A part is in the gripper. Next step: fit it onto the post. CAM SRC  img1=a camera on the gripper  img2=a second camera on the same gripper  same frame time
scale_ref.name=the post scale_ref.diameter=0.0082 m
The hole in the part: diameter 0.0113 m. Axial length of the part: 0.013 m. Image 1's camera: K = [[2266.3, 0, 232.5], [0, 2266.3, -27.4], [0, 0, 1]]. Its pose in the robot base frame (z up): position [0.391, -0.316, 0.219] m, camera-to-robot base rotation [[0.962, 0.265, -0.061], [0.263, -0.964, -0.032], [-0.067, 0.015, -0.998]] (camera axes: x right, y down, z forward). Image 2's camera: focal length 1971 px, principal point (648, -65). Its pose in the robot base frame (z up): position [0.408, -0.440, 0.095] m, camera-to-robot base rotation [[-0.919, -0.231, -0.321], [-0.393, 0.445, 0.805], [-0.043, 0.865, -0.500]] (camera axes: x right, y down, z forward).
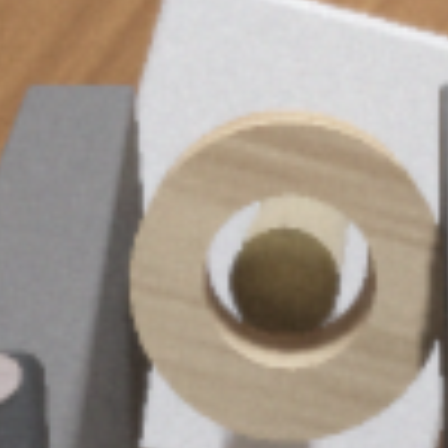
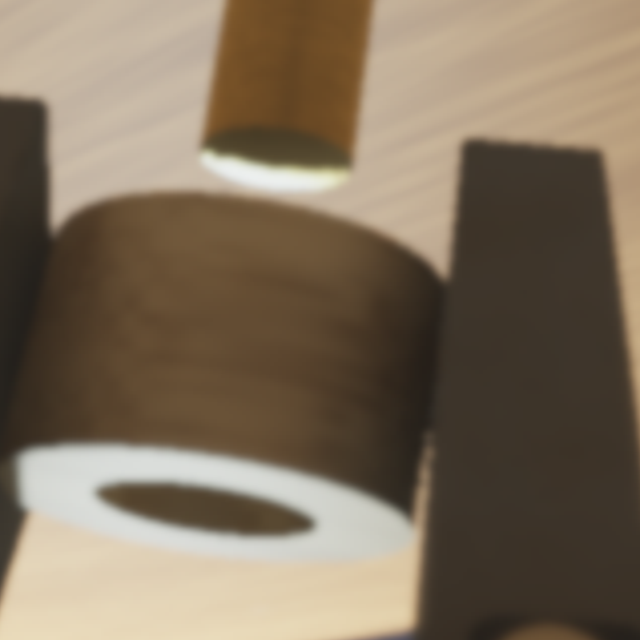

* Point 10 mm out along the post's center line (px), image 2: (249, 339)
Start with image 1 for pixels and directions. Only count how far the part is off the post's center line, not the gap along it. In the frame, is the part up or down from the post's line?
It's up from the line in the frame.
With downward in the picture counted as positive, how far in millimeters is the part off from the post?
-3 mm
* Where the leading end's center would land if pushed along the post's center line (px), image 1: (290, 245)
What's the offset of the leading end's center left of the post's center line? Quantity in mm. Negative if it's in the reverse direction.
0
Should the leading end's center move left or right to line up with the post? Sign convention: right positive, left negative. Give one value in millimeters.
0
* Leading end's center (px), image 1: (287, 255)
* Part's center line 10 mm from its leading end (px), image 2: (218, 452)
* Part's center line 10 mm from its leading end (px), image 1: (288, 275)
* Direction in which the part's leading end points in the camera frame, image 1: [0.01, -0.01, 1.00]
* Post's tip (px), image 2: (276, 157)
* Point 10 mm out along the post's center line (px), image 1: (277, 305)
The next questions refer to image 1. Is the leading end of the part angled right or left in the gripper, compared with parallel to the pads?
Left
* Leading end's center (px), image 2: (256, 265)
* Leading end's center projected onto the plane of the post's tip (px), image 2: (270, 177)
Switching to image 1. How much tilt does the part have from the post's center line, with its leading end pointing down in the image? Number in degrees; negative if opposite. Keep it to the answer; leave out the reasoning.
0
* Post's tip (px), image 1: (284, 283)
